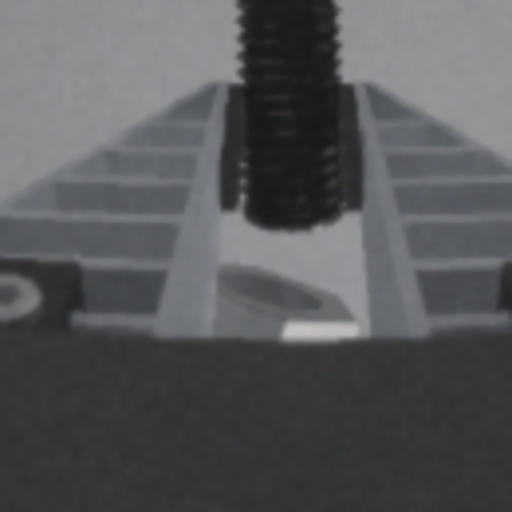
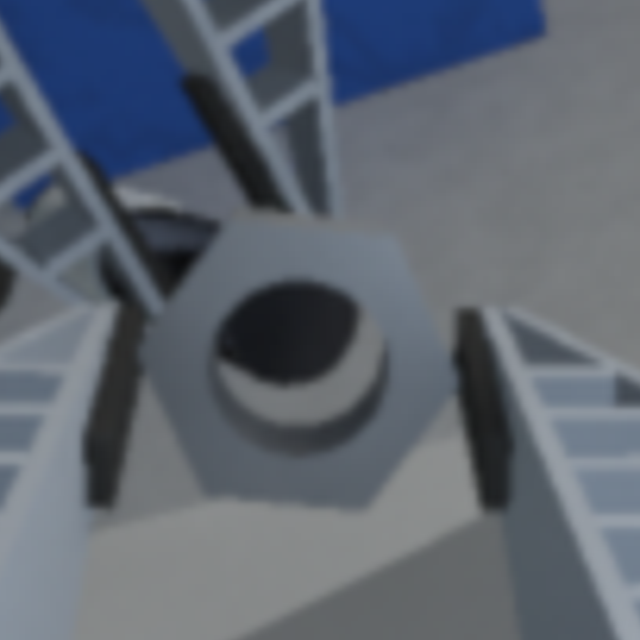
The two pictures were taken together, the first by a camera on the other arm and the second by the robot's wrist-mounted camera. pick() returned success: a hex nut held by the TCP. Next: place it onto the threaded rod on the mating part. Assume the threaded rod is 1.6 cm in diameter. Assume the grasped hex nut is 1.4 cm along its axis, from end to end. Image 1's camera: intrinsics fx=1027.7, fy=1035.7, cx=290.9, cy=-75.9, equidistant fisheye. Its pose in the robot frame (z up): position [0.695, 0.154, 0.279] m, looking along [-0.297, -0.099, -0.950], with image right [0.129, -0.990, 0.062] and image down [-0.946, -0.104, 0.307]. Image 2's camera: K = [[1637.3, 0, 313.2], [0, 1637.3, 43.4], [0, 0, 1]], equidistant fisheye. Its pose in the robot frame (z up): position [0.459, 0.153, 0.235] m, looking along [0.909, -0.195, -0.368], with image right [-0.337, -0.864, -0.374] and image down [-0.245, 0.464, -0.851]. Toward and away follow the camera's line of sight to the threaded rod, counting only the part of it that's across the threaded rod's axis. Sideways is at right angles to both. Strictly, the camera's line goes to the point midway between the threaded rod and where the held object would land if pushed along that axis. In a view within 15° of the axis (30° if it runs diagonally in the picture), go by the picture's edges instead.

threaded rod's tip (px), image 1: [293, 215]
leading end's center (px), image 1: [270, 290]
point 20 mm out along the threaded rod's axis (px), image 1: [296, 332]
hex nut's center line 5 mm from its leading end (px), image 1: [261, 320]
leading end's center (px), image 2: [298, 343]
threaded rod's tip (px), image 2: [294, 316]
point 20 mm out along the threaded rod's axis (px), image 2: [367, 344]
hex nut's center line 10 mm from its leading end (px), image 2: [298, 361]
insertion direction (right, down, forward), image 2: [-0.36, 0.02, 0.93]
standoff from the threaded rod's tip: 11.9 mm
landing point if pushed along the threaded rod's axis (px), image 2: [259, 326]
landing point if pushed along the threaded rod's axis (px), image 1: [268, 219]

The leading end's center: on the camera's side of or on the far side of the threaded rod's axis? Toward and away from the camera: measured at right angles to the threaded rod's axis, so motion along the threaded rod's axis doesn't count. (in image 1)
camera's side

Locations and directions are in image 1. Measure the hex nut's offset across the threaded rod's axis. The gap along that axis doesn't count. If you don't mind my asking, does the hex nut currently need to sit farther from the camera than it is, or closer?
farther

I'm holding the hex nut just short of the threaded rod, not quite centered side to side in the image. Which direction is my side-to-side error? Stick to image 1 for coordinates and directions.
Leftward.

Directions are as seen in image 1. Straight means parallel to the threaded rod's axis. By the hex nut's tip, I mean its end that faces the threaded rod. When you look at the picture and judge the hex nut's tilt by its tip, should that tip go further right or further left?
The tip should go further left.

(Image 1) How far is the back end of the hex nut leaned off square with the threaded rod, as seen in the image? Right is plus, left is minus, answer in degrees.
-18°

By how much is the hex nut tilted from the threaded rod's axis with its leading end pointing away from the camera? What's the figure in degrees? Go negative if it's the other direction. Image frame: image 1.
11

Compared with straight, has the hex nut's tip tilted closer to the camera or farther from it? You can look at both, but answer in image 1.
Farther from the camera.
